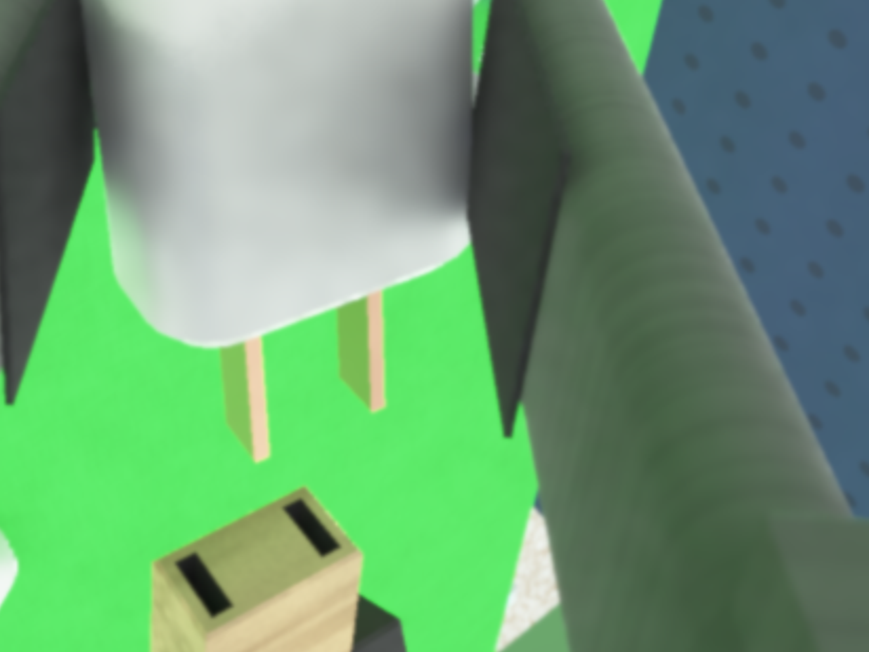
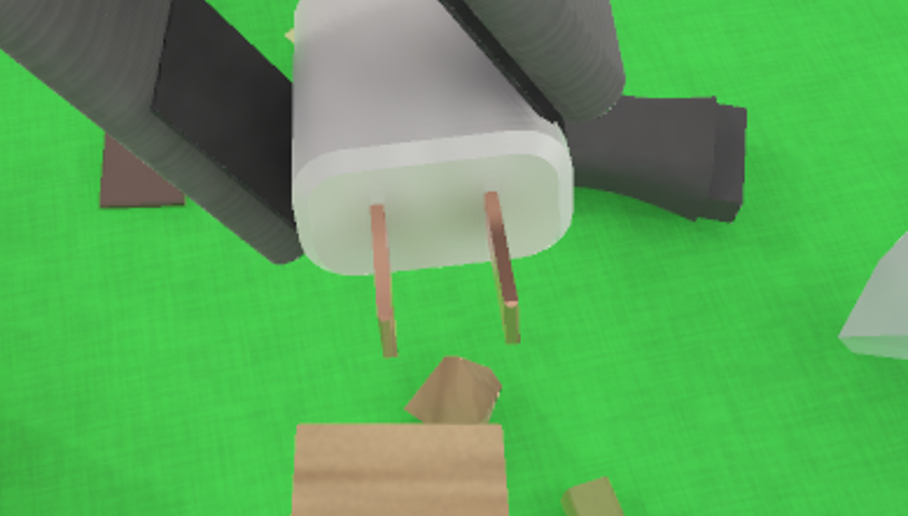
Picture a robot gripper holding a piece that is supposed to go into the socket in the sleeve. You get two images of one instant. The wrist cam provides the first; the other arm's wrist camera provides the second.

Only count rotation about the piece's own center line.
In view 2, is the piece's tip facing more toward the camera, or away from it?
toward
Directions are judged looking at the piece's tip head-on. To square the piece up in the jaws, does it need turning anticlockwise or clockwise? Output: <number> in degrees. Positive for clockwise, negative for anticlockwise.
-30
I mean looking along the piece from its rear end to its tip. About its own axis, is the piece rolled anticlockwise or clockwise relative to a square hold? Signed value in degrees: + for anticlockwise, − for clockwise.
30
